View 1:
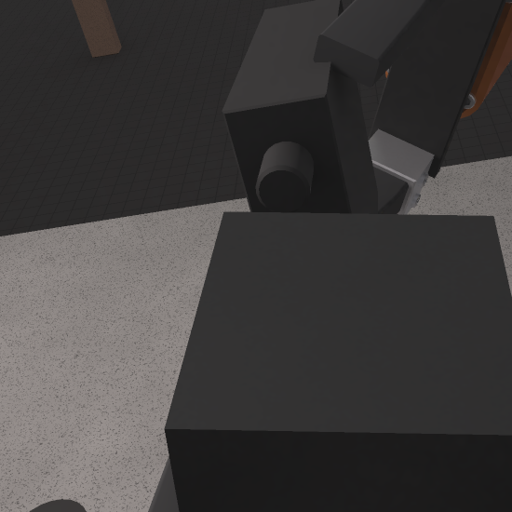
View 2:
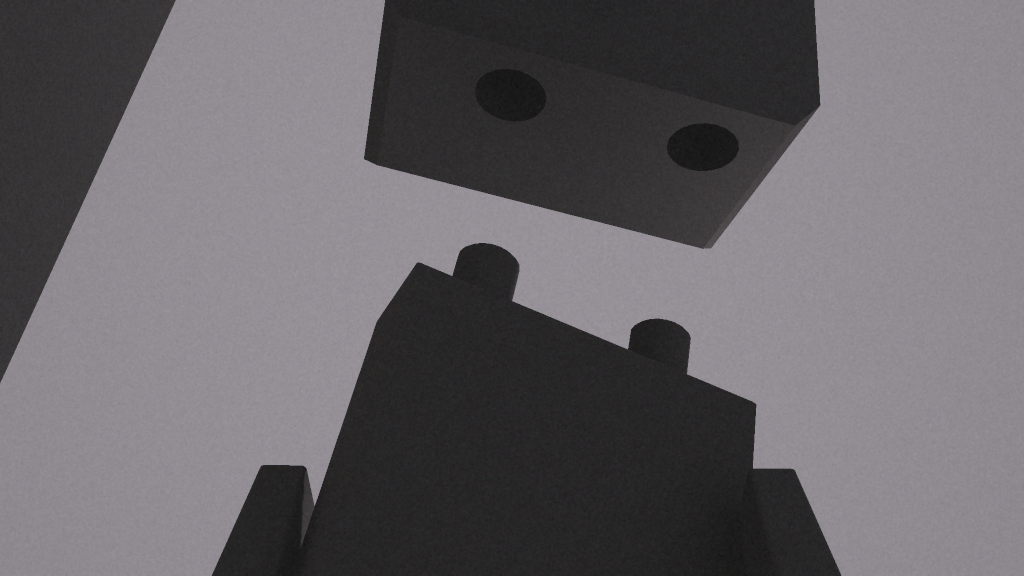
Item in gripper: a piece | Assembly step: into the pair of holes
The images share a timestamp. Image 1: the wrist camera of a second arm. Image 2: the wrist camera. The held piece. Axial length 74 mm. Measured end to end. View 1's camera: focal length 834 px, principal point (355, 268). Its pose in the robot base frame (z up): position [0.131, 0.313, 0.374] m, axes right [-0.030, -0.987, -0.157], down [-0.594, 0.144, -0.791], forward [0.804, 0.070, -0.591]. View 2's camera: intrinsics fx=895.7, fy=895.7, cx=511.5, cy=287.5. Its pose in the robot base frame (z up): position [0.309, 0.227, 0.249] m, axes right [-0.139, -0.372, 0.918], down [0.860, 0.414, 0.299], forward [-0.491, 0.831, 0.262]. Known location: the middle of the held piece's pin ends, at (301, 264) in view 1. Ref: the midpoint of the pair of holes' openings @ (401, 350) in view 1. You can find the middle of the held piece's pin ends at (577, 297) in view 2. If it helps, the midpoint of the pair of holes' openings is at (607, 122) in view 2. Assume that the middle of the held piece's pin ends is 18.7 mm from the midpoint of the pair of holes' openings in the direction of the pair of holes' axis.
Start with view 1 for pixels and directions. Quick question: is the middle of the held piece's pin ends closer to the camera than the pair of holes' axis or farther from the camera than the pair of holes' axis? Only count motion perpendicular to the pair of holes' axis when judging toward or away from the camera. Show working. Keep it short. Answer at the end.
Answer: View 1: leading end at (301, 264), pair of holes at (401, 350)
View 2: leading end at (577, 297), pair of holes at (607, 122)
Let g be the gap along the axis, d the offset away from view 1's camera, and s the offset to the right in view 1
s ≈ -16.8 mm
In view 1 it looks 15.2 mm out along the axis: 0.66 g - 0.75 d - 0.07 s = 15.2
In view 2 it looks -1.5 mm across the axis (right is positive): -0.98 d + 0.21 s = -1.5
Solving: g = 18.9 mm, d = -2.1 mm
Answer: Closer

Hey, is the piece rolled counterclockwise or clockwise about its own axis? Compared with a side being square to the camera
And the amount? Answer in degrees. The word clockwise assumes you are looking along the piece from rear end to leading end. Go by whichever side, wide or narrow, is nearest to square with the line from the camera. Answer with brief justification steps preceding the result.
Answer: Across its leading end, its midline runs from (276, 268) to (325, 261)
Square to the camera, that would run from (276, 261) to (326, 268)
So it's rolled about 19° clockwise
Answer: Clockwise, 19°

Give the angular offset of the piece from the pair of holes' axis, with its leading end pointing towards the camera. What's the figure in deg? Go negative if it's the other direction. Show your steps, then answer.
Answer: Leading end at (301, 264)
50 mm back along its center line: (318, 145)
If it were straight, that would be at (317, 132)
The difference has a component of 12.6 px farther from the camera
At about 4.1 px/mm, that's 12.6 / 4.1 = 3.1 mm
Its rear end leans asin(3.1 / 50) = 4° that way, so its leading end points closer to the camera
Answer: 4

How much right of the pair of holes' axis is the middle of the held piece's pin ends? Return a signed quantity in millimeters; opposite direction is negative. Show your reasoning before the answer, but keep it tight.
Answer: Leading end at (301, 264), pair of holes at (401, 350)
Gap along the axis ≈ 18.7 mm
Pushed straight in, it lands at (292, 336)
Its miss has a component of 109.7 px left
Scale that way ≈ 6.54 px/mm
Offset = 109.7 / 6.54 = 16.8 mm
Answer: -16.8

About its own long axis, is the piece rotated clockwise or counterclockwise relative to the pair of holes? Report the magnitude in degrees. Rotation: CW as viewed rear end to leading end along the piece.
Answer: Clockwise, 11°

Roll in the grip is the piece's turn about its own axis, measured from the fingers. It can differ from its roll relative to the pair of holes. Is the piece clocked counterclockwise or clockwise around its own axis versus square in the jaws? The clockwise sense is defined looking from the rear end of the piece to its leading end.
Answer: Clockwise

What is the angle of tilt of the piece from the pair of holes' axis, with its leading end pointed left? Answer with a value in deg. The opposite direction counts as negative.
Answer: 0

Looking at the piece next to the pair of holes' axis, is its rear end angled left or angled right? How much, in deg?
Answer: 0°
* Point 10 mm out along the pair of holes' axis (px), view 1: (400, 309)
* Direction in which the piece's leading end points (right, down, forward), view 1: [-0.02, 0.53, -0.85]
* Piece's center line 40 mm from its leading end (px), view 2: (524, 569)
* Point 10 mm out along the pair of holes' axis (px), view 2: (601, 177)
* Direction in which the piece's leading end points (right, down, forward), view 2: [0.20, -0.82, 0.54]
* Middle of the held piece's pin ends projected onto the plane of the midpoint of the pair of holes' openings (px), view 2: (589, 196)

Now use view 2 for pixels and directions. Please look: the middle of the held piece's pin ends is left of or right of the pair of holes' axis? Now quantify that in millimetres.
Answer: Left, 1.3 mm
